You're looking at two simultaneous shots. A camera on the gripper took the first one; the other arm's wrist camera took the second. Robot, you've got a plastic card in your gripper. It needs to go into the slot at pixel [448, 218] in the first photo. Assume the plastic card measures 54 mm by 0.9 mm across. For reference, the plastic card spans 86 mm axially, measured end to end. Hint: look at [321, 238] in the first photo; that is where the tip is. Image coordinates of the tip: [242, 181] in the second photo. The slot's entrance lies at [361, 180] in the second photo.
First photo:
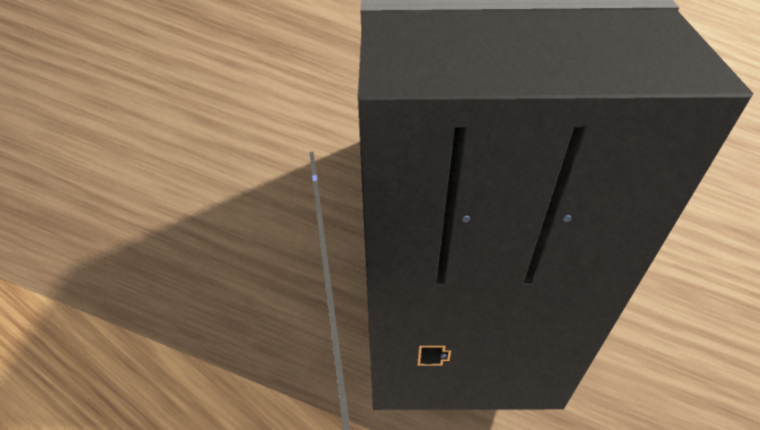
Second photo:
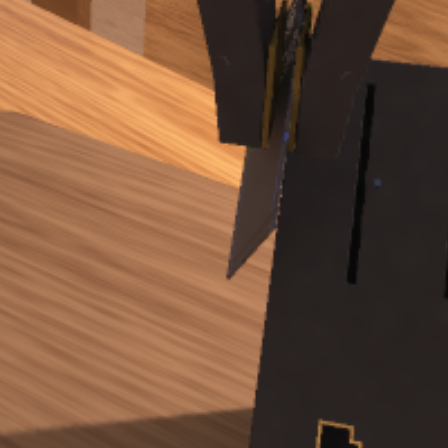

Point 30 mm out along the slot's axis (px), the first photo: [461, 322]
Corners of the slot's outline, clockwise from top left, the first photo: [454, 128], [465, 128], [444, 284], [436, 284]
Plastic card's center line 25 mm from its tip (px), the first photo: [331, 317]
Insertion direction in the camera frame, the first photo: [0.00, -0.72, 0.69]
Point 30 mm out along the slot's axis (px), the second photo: [367, 159]
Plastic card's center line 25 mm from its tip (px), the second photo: [253, 160]
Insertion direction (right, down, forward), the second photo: [0.15, 0.33, 0.93]
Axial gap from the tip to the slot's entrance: 2 mm
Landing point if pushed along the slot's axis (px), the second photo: [243, 182]
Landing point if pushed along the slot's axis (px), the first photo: [322, 232]
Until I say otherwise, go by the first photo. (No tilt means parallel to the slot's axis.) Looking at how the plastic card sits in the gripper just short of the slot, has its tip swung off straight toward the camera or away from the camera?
Its tip has swung 3.6° away from the camera.
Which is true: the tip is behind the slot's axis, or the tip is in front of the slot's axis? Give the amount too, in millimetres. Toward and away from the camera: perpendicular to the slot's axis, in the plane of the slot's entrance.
Behind, 5 mm
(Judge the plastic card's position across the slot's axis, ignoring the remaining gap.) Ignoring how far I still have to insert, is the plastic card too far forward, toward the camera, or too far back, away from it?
It's too far back.
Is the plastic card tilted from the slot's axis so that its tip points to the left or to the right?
Left
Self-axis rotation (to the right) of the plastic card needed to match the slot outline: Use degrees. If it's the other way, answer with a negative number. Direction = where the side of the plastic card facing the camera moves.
-0.6
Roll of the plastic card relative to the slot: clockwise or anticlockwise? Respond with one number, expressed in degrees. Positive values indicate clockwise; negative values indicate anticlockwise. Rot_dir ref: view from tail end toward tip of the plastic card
+0.6
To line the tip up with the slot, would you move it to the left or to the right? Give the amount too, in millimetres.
Right, 32 mm
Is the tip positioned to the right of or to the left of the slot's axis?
Left
